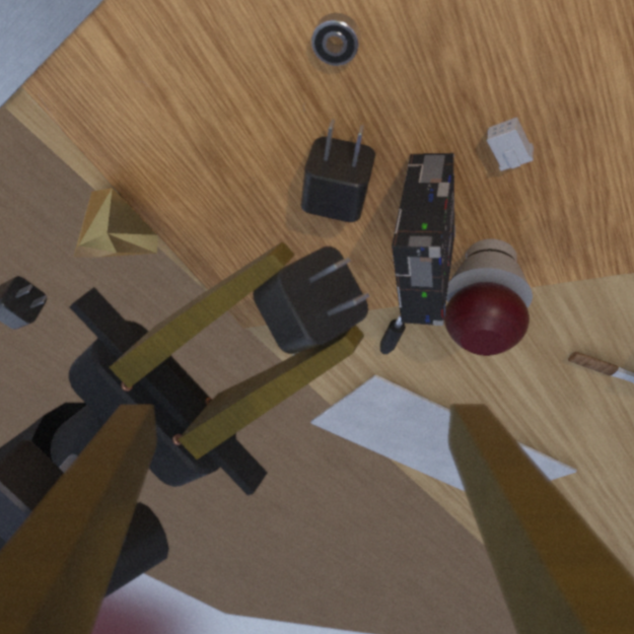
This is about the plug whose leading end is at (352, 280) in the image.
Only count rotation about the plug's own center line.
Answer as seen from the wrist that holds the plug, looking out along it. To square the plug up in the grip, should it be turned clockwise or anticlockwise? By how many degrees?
15° clockwise
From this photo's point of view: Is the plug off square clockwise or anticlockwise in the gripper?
Clockwise
